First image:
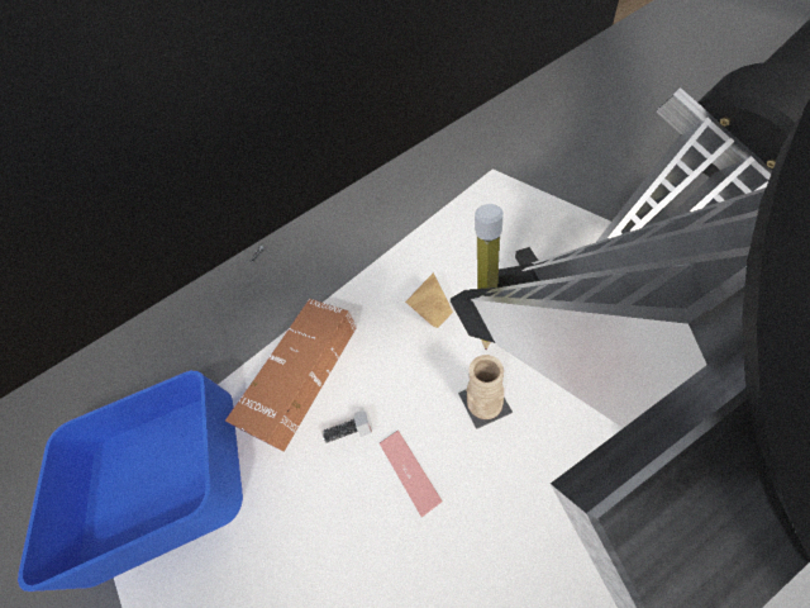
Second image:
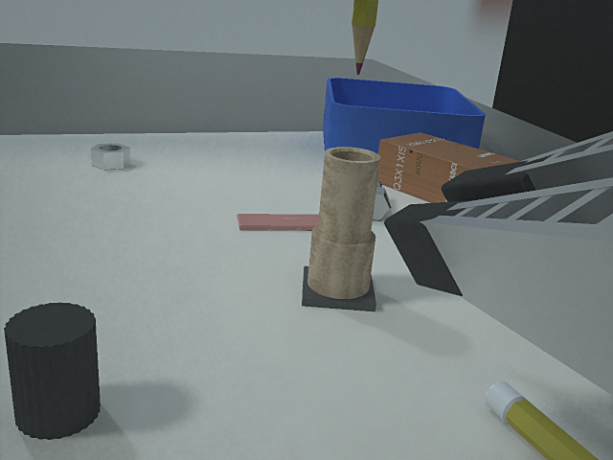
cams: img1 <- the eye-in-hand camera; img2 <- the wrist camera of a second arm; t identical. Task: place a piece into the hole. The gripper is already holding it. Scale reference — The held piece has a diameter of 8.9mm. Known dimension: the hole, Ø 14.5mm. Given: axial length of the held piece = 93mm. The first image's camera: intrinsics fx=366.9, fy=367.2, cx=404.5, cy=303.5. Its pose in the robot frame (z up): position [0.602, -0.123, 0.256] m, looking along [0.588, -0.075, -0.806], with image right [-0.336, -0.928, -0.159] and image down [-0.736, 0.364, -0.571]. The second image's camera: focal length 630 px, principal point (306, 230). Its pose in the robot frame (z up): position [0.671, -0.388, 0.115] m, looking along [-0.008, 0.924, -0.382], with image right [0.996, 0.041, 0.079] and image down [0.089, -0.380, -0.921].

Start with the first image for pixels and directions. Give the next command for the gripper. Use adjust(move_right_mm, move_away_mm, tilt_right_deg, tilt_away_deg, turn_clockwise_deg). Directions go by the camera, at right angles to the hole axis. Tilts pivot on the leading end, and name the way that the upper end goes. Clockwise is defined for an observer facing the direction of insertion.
adjust(0.6, 1.5, 1, 0, 0)
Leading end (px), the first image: (486, 349)
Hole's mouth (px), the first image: (486, 370)
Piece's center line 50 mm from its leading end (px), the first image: (487, 292)
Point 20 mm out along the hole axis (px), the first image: (487, 354)
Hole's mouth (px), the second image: (352, 154)
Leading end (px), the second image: (358, 74)
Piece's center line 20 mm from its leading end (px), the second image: (364, 12)
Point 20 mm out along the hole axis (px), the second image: (358, 98)
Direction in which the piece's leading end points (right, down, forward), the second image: [-0.08, 0.93, 0.37]
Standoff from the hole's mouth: 27.8 mm
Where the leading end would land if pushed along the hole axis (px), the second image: (349, 153)
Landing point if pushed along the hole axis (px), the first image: (485, 372)
